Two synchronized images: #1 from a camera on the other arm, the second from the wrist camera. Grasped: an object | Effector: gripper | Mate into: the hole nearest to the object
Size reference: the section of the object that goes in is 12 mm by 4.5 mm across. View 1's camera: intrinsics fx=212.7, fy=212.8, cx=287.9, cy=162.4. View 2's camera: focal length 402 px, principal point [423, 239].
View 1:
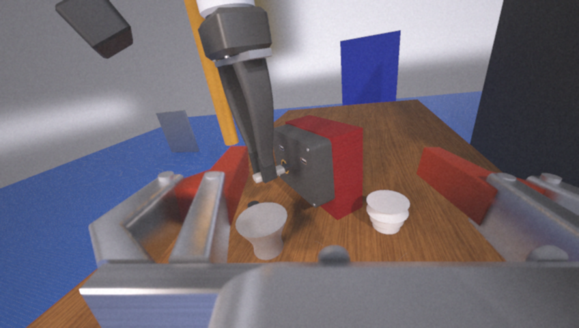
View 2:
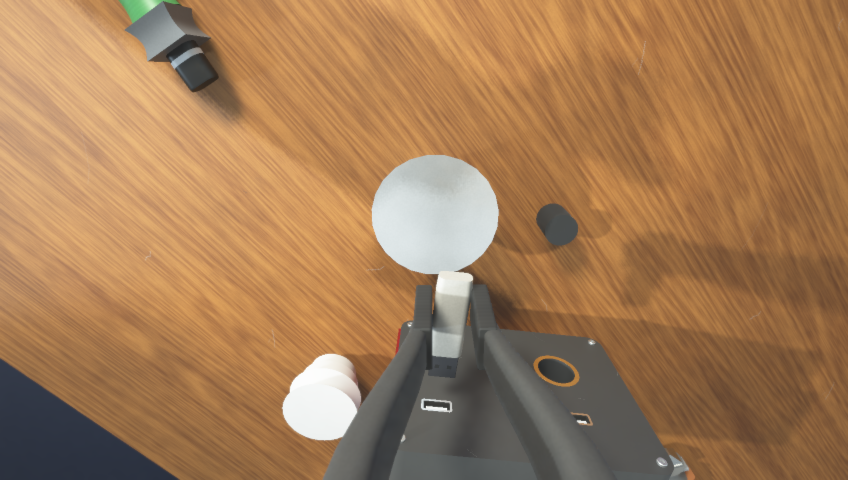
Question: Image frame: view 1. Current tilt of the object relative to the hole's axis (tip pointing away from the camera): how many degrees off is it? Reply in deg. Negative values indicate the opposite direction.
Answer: 0
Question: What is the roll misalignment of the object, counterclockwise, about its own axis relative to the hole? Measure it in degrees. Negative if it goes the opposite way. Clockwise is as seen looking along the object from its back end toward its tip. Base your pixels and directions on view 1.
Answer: 0
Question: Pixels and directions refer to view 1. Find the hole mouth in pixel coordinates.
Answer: [303, 161]
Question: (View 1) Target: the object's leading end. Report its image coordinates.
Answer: [291, 165]
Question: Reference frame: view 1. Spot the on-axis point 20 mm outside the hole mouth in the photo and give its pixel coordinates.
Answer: [289, 166]
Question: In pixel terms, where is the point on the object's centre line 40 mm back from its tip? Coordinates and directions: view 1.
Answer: [261, 176]
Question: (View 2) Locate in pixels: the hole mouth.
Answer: [436, 405]
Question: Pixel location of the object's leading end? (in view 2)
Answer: [441, 373]
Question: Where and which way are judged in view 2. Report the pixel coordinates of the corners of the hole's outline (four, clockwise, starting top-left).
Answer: [423, 400], [449, 402], [450, 410], [423, 408]
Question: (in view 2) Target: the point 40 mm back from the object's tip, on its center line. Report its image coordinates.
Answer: [453, 295]
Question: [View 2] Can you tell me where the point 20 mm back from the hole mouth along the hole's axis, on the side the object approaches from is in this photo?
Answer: [441, 370]
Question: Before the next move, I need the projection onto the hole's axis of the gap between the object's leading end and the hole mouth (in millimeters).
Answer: 18.4 mm
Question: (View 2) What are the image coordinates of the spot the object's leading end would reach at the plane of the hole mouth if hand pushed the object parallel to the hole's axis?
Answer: [436, 405]
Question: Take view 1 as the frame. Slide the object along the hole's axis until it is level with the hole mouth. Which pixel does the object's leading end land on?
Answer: [303, 161]
